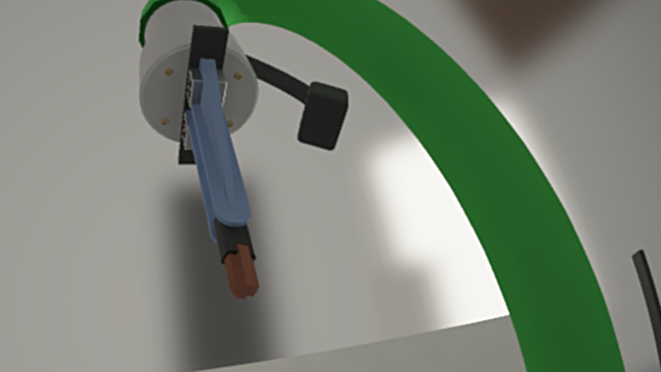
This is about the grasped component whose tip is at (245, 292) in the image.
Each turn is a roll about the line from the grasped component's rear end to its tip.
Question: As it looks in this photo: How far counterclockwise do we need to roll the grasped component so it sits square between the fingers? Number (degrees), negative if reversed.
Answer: 16

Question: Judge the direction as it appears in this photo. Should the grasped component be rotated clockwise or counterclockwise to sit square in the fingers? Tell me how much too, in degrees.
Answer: Counterclockwise, 16°

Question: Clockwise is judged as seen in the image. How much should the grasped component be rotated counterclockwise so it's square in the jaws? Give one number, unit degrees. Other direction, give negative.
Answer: 16
